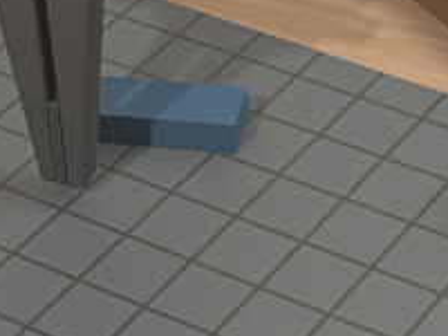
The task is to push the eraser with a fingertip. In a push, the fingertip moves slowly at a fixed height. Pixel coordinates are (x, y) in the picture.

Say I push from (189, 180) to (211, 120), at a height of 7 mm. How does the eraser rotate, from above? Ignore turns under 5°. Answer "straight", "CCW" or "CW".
CCW
